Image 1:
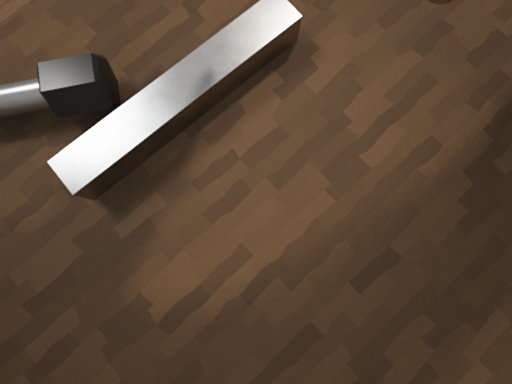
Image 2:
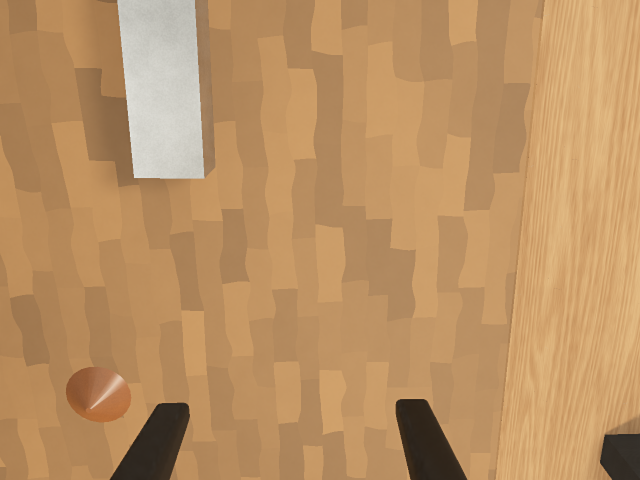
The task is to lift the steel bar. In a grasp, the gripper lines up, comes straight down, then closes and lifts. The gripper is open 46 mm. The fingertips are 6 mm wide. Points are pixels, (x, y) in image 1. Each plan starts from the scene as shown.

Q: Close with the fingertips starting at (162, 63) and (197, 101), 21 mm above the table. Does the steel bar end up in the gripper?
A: No.

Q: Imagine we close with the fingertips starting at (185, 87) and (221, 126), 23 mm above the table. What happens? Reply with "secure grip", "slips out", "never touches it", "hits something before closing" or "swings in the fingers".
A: hits something before closing
